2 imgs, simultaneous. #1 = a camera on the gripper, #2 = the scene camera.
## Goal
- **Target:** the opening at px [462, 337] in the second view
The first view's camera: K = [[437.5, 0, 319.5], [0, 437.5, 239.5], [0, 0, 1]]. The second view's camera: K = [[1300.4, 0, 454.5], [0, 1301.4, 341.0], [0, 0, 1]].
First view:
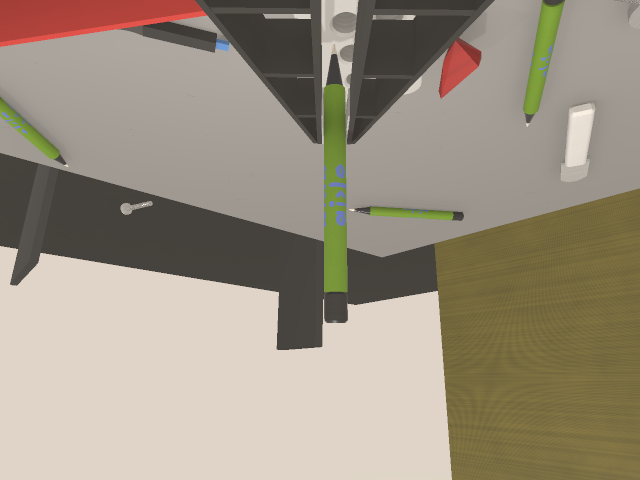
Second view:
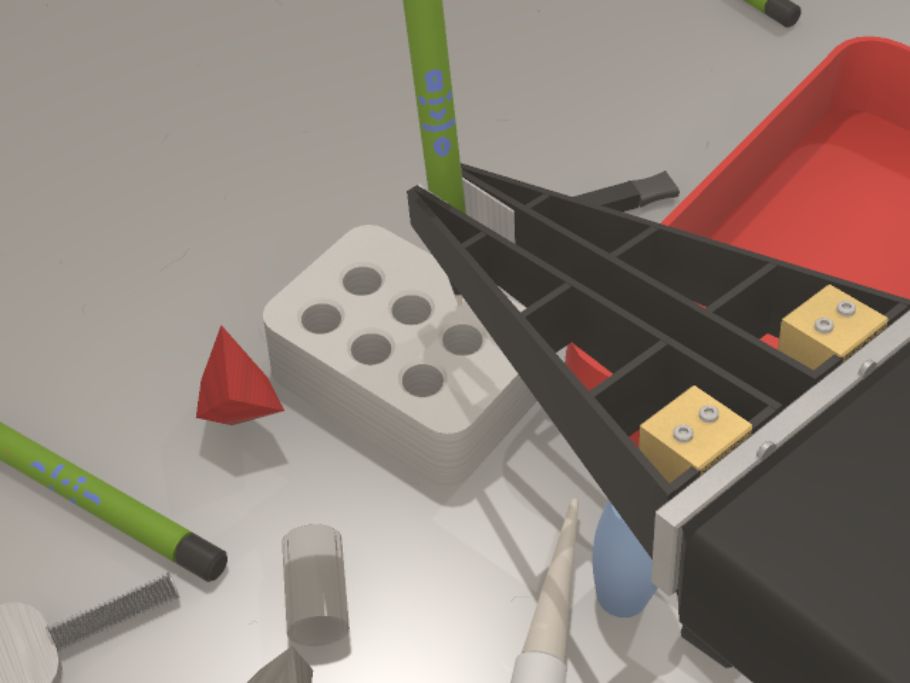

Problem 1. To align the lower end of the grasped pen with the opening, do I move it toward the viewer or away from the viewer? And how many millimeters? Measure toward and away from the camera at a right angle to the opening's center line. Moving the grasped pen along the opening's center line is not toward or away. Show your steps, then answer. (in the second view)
The second view: leading end at (460, 305), opening at (462, 337)
The first view: leading end at (334, 44), opening at (345, 25)
Let g be the gap along the axis, d the offset away from the second view's camera, and s the offset to the right in the second view
s ≈ -1.0 mm
In the second view it looks 9.3 mm out along the axis: 0.64 g + 0.77 d = 9.3
In the first view it looks -5.3 mm across the axis (right is positive): -0.71 d - 0.7 s = -5.3
Solving: g = 4.4 mm, d = 8.5 mm
Answer: toward, 8.5 mm
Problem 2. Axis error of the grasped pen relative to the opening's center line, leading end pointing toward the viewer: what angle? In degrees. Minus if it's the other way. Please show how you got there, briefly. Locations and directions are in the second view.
Leading end at (460, 305)
50 mm back along its center line: (443, 169)
If it were straight, that would be at (463, 181)
The difference has a component of 13.4 px away from the viewer
At about 2.58 px/mm, that's 13.4 / 2.58 = 5.2 mm
Its rear end leans asin(5.2 / 50) = 6° that way, so its leading end points toward the viewer
Answer: 6
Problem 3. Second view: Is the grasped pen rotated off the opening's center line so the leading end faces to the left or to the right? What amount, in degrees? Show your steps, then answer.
Leading end at (460, 305)
50 mm back along its center line: (443, 169)
If it were straight, that would be at (463, 181)
The difference has a component of 20.4 px to the left
At about 3.74 px/mm, that's 20.4 / 3.74 = 5.5 mm
Its rear end leans asin(5.5 / 50) = 6° that way, so its leading end points to the right
Answer: right, 6°
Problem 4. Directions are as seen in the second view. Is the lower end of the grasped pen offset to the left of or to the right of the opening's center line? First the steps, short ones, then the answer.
Leading end at (460, 305), opening at (462, 337)
Gap along the axis ≈ 4.3 mm
Pushed straight in, it lands at (459, 315)
Its miss has a component of 3.5 px to the left
Scale that way ≈ 3.38 px/mm
Offset = 3.5 / 3.38 = 1.0 mm
Answer: left
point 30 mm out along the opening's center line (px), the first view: (346, 82)
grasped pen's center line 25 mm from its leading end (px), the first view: (334, 96)
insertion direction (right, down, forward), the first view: [0.01, -0.95, 0.31]
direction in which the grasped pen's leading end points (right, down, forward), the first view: [0.00, -0.99, 0.16]
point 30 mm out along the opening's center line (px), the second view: (464, 267)
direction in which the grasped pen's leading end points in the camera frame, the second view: [0.09, 0.71, 0.69]
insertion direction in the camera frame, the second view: [-0.01, 0.64, 0.77]
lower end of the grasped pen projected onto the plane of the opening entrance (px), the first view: (334, 37)
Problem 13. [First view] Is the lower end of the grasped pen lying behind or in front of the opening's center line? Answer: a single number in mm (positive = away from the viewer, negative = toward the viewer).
6.8
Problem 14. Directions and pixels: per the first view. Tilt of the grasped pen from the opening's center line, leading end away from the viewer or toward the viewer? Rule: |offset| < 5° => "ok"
toward
